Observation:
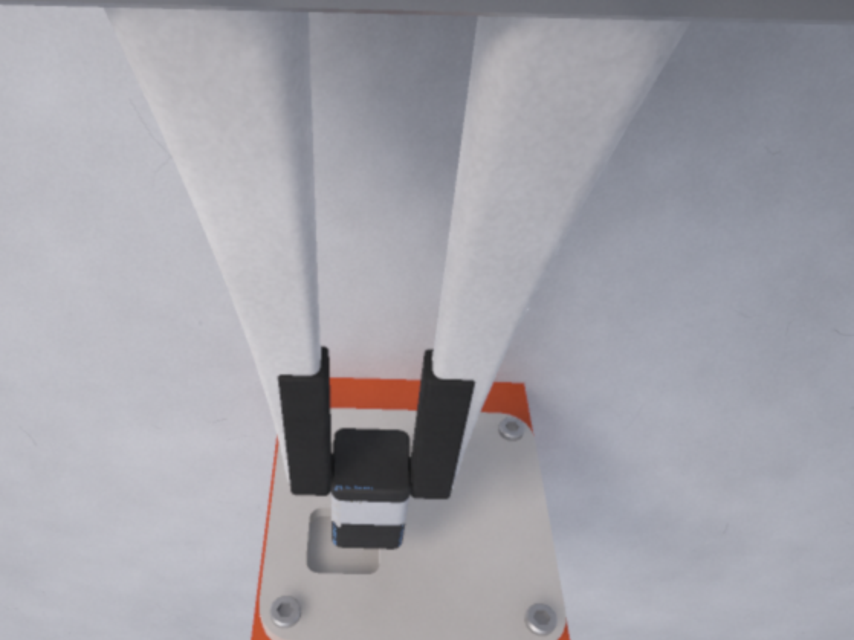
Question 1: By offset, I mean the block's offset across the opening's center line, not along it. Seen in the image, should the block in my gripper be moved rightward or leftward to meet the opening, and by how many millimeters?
Leftward, 4.8 mm
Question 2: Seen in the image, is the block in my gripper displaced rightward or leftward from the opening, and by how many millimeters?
Rightward, 4.8 mm
